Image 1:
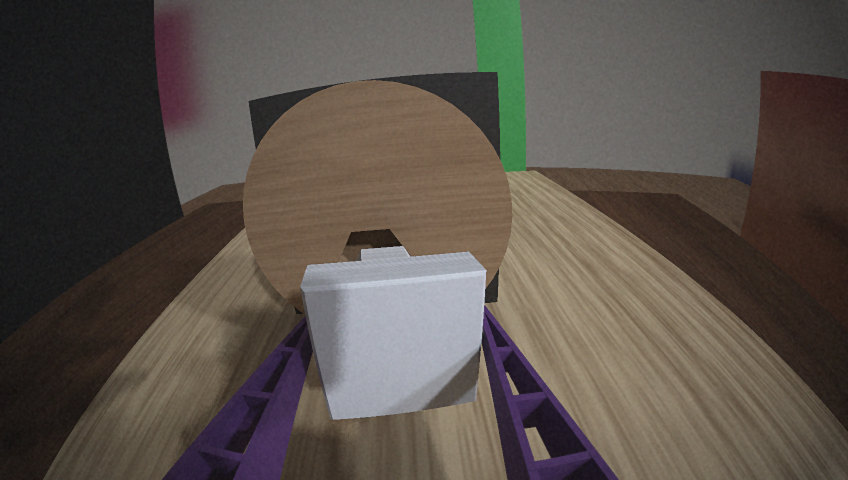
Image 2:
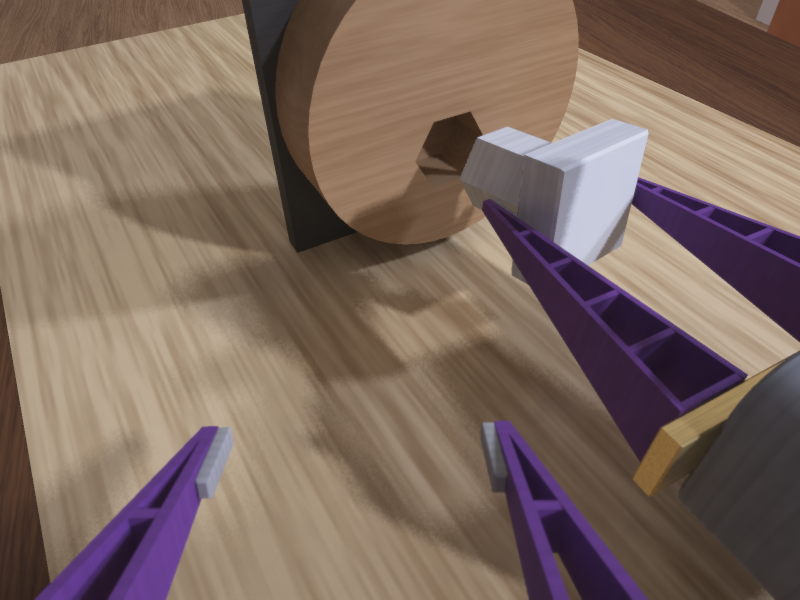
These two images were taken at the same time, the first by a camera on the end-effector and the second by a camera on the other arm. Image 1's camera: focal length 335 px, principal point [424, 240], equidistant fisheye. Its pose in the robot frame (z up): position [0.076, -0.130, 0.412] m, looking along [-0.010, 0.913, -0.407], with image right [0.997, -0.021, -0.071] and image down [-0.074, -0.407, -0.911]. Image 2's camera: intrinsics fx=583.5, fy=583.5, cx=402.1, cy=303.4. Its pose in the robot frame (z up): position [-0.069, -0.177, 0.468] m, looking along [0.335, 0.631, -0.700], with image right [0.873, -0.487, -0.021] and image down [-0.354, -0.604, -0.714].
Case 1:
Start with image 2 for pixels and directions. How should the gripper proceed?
Swing the gripped hexagonal piece's rear end 11° down in the image and 4° closer to the camera, pivoting on its tip. Turn it 4° counterclockwise, as seen from its rear end. Shift the gripped hexagonal piece 4.2 mm down in the image and 4.2 mm closer to the camera. Then guide it straight in.
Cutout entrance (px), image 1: [374, 260]
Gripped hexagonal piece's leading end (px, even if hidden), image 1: [384, 280]
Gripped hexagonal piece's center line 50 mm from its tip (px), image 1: [400, 354]
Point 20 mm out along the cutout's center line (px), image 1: [369, 283]
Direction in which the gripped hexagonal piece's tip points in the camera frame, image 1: [-0.19, -0.30, 0.93]
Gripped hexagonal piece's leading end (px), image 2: [487, 166]
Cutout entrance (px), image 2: [451, 150]
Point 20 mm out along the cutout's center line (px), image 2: [478, 172]
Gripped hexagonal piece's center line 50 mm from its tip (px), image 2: [592, 211]
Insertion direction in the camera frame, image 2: [-0.49, -0.60, 0.63]
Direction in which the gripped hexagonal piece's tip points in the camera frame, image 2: [-0.63, -0.46, 0.62]
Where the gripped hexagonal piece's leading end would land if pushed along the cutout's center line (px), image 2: [463, 146]
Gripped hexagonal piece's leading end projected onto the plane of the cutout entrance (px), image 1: [387, 259]
